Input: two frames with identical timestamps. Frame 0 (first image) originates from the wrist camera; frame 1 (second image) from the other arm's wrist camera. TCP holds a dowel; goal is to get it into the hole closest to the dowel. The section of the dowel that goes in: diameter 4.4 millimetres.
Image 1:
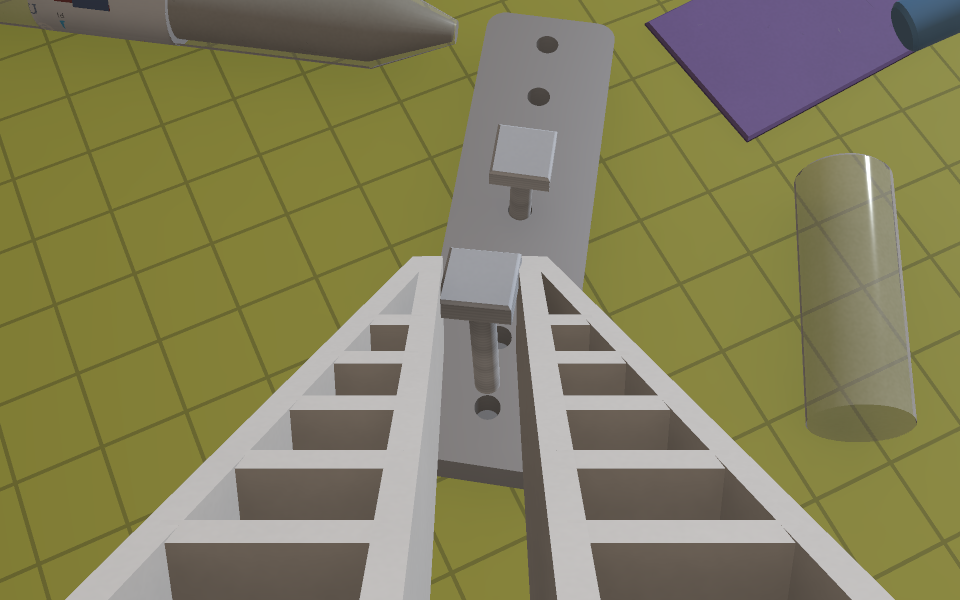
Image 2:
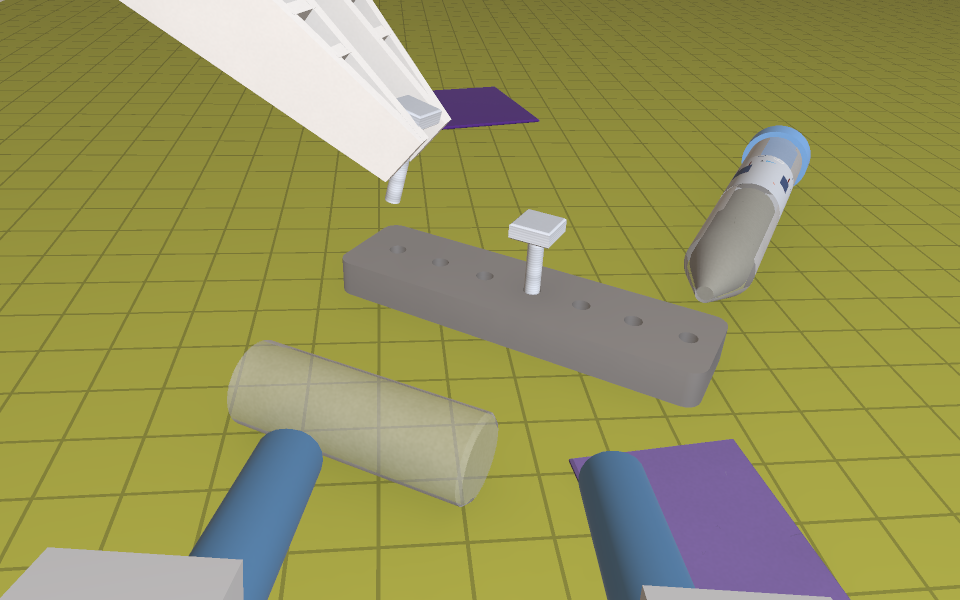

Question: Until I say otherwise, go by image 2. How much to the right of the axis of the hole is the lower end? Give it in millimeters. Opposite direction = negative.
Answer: -1
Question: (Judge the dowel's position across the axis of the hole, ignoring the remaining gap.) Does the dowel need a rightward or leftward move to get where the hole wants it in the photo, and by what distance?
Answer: Rightward, 1 mm
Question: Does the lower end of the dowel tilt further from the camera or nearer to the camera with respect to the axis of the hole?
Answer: further
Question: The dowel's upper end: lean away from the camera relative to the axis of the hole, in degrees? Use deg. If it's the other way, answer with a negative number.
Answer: -3
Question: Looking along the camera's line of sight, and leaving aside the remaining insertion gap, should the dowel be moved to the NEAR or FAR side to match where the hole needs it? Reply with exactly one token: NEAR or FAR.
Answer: NEAR
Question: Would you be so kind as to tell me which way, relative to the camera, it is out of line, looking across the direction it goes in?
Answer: Away from the camera
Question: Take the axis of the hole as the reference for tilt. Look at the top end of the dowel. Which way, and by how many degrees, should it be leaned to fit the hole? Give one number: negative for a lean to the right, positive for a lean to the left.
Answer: +12°
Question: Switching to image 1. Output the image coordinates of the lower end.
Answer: (487, 383)
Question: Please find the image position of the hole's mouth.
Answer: (487, 407)
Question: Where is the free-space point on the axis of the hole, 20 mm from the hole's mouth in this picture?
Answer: (488, 364)
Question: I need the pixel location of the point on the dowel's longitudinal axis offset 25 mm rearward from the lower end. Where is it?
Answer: (480, 290)
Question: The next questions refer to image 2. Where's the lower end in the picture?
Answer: (392, 200)
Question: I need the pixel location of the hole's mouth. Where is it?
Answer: (397, 249)
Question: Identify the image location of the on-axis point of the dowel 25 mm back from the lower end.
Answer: (411, 117)
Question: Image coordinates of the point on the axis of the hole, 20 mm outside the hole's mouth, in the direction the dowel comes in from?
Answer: (397, 185)
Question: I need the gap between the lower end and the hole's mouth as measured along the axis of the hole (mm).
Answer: 15 mm
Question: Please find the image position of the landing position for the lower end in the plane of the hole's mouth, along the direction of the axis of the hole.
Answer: (393, 248)
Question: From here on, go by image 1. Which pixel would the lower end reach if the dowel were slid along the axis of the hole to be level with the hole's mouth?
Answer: (486, 415)
